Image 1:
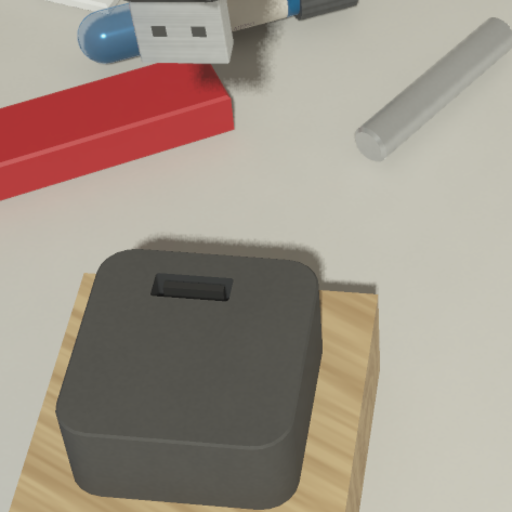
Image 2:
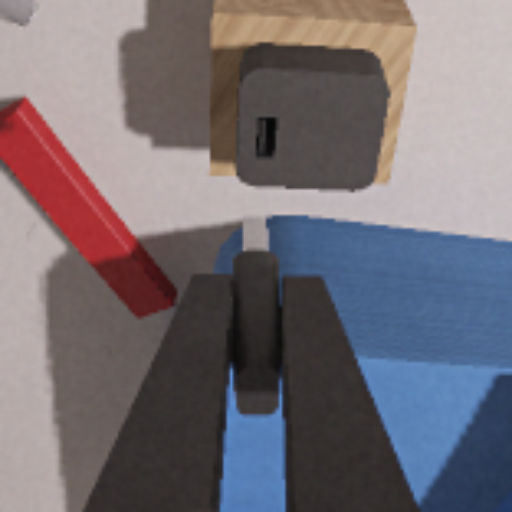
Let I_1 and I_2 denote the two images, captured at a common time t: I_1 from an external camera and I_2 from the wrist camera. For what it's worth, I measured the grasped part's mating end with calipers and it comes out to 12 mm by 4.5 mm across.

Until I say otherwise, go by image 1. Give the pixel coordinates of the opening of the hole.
(192, 287)
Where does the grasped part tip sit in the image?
(187, 53)
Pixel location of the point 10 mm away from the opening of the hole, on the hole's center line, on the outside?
(185, 242)
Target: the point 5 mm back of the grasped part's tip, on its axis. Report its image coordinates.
(182, 24)
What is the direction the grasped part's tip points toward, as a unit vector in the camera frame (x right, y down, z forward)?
[0.05, 0.62, 0.78]
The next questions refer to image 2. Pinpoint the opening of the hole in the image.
(266, 138)
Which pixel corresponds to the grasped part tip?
(254, 238)
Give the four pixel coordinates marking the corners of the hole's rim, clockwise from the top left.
(258, 116), (277, 117), (274, 158), (255, 157)
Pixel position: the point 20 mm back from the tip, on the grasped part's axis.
(256, 311)
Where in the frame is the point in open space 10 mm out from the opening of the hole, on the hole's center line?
(266, 159)
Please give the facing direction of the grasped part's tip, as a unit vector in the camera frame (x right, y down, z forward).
[-0.02, -0.65, 0.76]
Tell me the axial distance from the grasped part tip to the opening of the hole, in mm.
44.7
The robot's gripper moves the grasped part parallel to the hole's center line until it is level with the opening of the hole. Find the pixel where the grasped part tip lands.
(256, 125)
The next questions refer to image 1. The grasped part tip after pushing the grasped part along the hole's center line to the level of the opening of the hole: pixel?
(218, 276)
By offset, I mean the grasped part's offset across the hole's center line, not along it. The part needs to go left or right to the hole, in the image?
Left
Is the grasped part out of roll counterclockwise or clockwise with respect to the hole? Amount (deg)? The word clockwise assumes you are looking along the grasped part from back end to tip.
2 degrees counterclockwise
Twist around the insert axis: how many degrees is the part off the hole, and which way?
2°, counterclockwise
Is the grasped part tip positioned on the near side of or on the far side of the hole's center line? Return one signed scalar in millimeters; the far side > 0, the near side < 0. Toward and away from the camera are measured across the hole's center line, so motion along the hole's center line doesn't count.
1.4
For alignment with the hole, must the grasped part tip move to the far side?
no
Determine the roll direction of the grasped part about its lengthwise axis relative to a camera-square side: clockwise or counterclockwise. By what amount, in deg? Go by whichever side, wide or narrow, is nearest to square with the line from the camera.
16 degrees clockwise
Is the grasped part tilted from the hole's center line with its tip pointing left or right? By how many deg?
2 degrees right
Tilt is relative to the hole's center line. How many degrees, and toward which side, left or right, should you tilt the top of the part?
2 degrees, right
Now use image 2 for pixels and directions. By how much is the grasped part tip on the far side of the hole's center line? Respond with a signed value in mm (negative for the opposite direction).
-3.9
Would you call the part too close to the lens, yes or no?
Yes
